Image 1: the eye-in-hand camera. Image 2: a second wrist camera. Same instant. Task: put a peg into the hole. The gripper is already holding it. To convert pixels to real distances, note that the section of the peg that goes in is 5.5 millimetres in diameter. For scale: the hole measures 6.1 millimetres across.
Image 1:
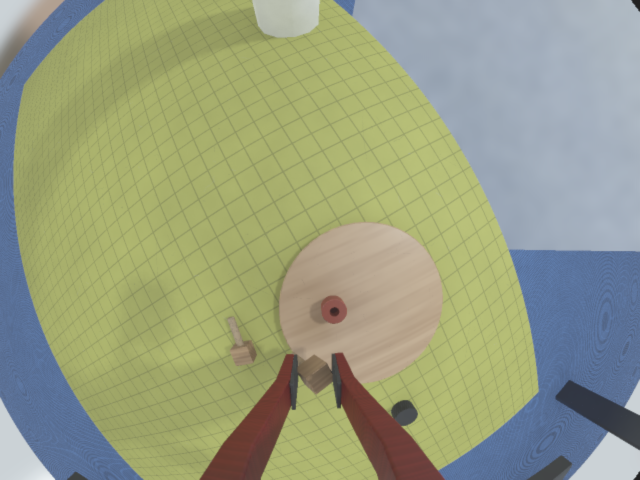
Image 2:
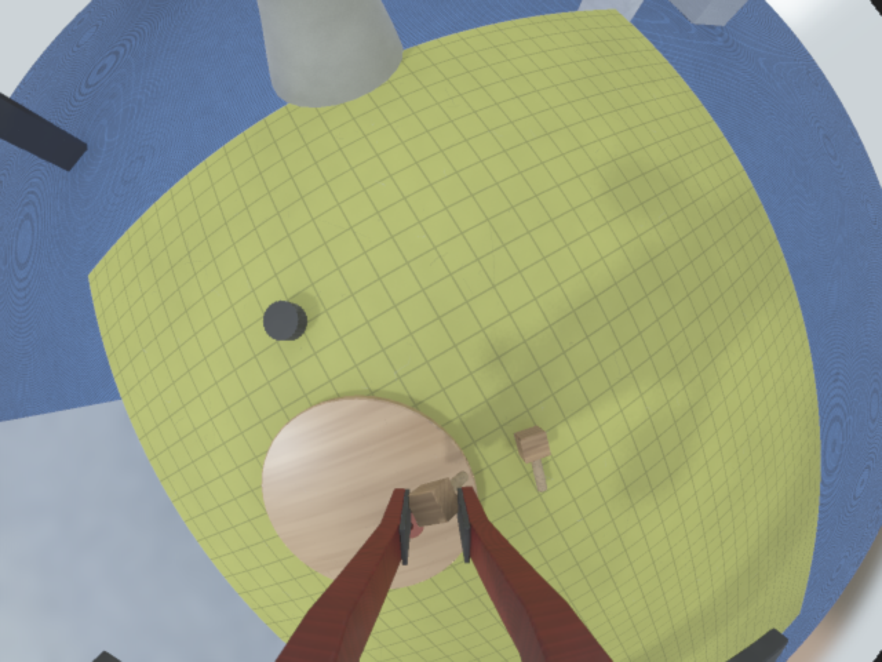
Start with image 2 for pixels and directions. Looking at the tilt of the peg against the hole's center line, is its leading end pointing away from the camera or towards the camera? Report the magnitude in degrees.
1 degree towards
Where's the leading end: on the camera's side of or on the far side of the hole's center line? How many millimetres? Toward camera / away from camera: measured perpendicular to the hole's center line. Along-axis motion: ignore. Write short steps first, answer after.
Image 2: leading end at (463, 476), hole at (407, 526)
Image 1: leading end at (292, 356), hole at (334, 311)
Let g be the gap along the axis, d the offset away from image 2's camera, and s the offset to the right in image 2
s ≈ 27.2 mm
In image 2 it looks -25.3 mm out along the axis: 0.52 g + 0.84 d - 0.13 s = -25.3
In image 1 it looks 18.8 mm out along the axis: 0.28 g - 0.92 d - 0.28 s = 18.8
Solving: g = 3.0 mm, d = -27.8 mm
Final answer: 27.8 mm to the camera's side
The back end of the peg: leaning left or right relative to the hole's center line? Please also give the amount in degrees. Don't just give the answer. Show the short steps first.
Leading end at (463, 476)
30 mm back along its center line: (431, 504)
If it were straight, that would be at (471, 506)
The difference has a component of 39.3 px left
At about 2.67 px/mm, that's 39.3 / 2.67 = 14.7 mm
Its back end leans asin(14.7 / 30) = 29° that way, so its leading end points right
Final answer: 29 degrees left
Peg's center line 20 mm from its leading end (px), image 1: (307, 368)
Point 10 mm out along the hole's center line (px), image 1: (336, 316)
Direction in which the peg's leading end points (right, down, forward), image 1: [-0.50, 0.04, 0.86]
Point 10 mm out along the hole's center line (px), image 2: (406, 536)
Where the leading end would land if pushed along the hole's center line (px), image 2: (463, 473)
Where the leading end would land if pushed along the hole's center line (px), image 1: (292, 354)
